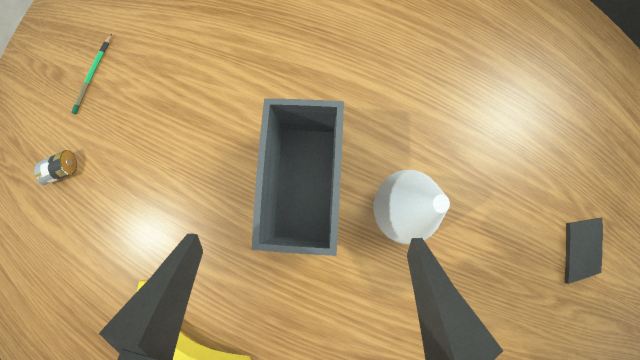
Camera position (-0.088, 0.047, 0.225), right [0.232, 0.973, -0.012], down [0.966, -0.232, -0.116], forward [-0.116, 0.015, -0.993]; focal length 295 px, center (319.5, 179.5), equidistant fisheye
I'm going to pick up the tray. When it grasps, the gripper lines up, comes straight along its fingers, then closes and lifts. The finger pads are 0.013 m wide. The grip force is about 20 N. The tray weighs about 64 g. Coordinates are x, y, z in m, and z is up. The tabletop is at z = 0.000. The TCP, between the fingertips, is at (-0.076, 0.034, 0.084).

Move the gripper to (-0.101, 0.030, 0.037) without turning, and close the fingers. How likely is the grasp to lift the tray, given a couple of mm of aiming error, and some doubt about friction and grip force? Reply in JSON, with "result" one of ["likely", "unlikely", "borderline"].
{"result": "likely"}

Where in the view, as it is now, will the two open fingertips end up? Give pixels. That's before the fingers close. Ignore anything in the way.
(215, 199) and (373, 201)

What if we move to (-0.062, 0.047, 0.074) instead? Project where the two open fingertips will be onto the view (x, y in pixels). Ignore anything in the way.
(235, 261) and (431, 262)

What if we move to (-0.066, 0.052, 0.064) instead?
(248, 249) and (432, 250)
